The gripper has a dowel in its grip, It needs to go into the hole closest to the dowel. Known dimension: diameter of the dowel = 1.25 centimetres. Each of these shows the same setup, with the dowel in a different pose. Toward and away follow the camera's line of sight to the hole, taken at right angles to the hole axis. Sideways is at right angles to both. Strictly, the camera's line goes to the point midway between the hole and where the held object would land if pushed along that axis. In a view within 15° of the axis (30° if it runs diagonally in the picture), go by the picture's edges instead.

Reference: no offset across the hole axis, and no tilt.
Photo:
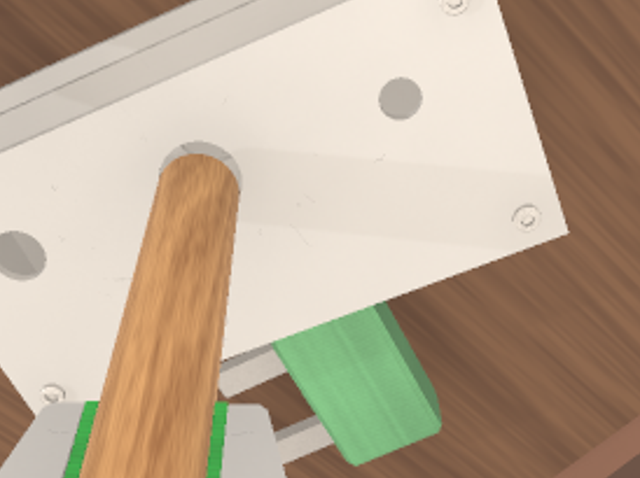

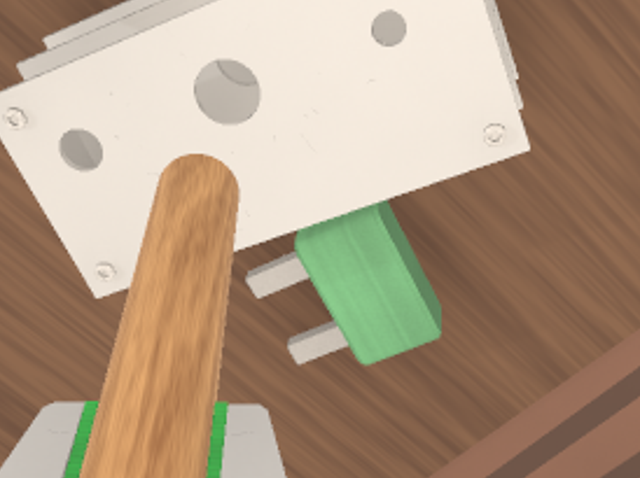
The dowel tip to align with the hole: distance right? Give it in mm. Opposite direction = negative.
-2.7
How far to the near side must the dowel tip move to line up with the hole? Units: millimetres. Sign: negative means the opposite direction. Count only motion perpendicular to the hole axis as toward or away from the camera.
-3.8
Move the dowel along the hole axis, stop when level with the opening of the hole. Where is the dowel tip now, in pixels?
(248, 82)

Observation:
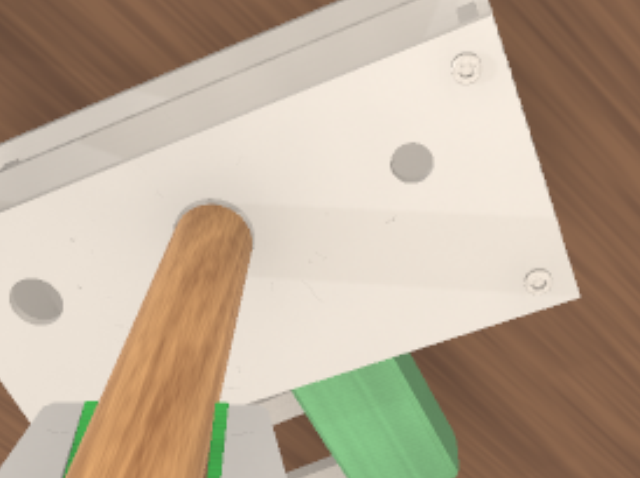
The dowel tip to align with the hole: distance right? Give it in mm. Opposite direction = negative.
-0.1
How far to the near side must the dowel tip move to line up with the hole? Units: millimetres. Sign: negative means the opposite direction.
0.2
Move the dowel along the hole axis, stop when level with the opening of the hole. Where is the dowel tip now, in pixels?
(214, 237)

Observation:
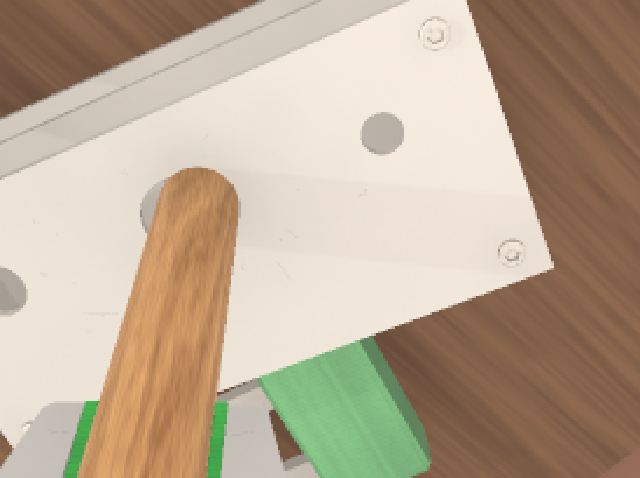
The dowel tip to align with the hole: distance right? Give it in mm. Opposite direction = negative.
-2.2
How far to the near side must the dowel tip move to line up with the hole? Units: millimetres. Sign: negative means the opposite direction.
-2.4
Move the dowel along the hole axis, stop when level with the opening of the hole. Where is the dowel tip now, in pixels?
(199, 205)

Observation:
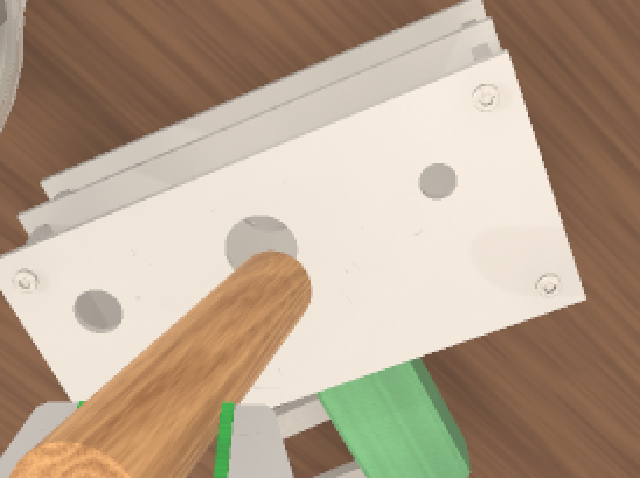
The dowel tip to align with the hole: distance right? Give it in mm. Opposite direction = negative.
-3.0
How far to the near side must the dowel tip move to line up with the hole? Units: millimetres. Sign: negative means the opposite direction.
-3.2
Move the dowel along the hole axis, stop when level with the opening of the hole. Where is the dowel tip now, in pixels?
(280, 235)

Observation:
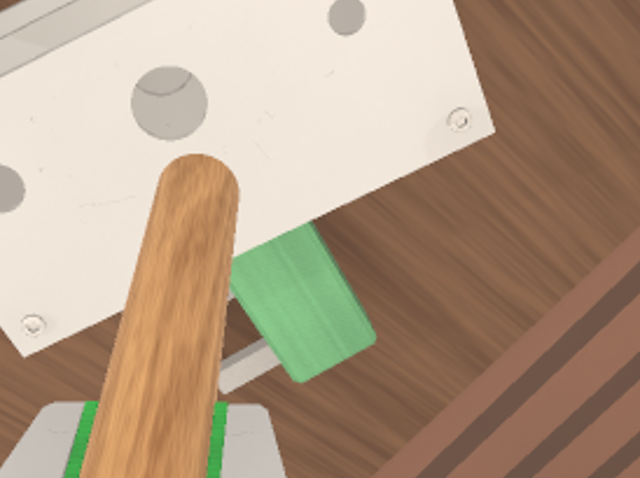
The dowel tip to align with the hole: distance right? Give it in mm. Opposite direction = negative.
-1.2
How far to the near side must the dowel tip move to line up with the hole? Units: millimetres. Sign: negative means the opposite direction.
4.9
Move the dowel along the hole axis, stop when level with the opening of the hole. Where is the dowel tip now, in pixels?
(183, 129)

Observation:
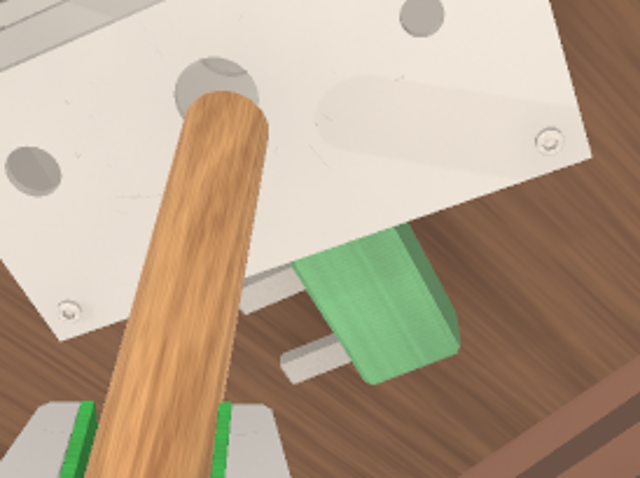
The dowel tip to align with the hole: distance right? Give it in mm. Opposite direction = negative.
-2.4
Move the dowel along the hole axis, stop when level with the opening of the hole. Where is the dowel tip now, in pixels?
(232, 99)

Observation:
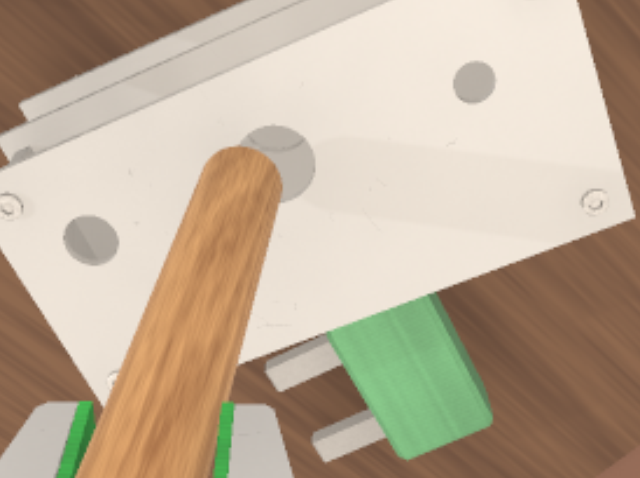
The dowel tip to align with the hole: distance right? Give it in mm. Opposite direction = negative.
4.9
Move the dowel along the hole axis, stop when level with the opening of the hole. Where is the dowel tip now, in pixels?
(243, 164)
